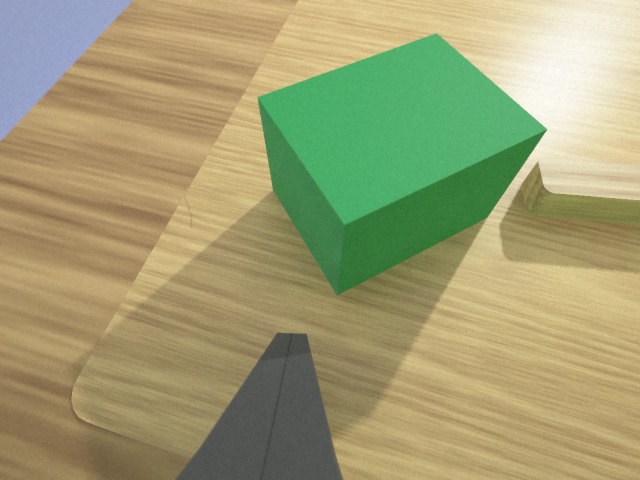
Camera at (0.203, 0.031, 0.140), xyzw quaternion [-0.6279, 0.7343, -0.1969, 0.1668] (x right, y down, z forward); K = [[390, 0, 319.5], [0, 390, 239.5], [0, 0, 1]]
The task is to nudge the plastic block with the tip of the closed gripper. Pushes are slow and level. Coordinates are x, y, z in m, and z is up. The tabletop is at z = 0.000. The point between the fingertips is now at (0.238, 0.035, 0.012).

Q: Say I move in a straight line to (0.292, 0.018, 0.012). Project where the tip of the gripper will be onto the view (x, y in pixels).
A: (317, 204)

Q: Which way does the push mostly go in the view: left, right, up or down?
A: up

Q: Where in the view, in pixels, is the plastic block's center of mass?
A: (386, 164)

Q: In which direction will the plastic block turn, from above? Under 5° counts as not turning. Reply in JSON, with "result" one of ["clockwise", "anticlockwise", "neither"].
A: {"result": "clockwise"}

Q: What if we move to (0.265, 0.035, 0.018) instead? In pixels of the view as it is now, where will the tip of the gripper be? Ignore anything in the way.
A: (281, 264)
